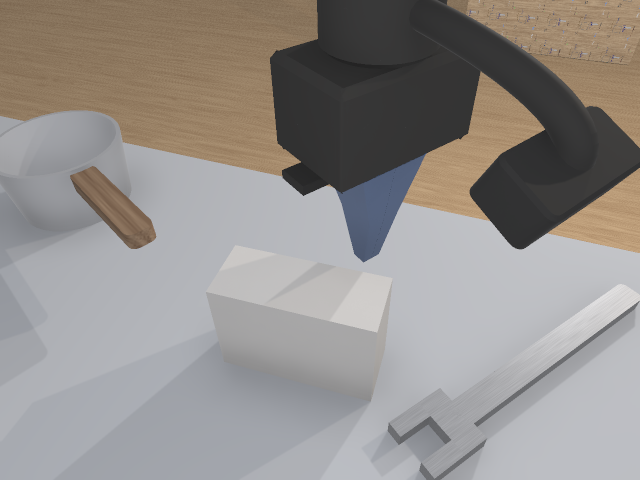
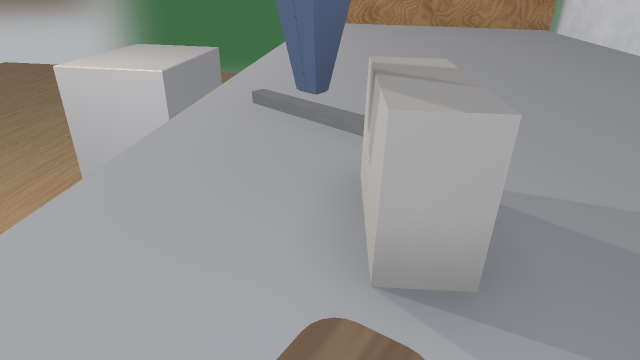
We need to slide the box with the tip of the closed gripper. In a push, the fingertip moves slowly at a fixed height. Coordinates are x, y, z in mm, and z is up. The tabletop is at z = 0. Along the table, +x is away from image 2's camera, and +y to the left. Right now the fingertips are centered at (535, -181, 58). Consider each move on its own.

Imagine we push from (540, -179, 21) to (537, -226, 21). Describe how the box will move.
It slides, and turns clockwise by about 30° (seen from above).

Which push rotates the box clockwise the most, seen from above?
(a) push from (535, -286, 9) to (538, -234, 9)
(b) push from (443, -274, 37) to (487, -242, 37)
(b)

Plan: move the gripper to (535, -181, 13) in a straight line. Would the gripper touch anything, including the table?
No.

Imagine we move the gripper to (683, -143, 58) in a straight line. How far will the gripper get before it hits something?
All the way

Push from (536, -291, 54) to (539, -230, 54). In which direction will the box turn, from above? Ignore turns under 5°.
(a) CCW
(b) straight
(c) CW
a
